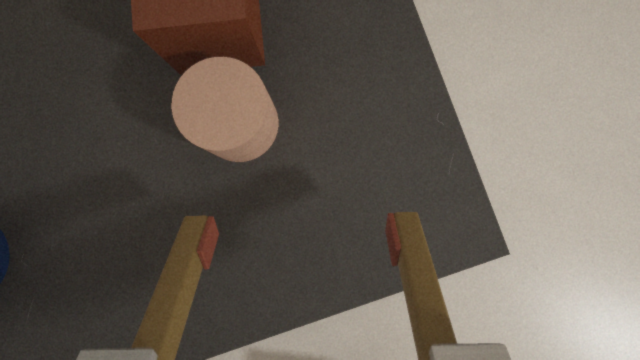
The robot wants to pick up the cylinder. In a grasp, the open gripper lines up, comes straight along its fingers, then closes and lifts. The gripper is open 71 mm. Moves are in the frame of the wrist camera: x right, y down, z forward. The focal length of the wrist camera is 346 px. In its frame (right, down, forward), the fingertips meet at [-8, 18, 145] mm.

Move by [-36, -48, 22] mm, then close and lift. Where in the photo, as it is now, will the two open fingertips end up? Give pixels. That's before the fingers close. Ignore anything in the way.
[155, 119] and [302, 116]

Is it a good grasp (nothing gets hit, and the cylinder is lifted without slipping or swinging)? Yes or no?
Yes
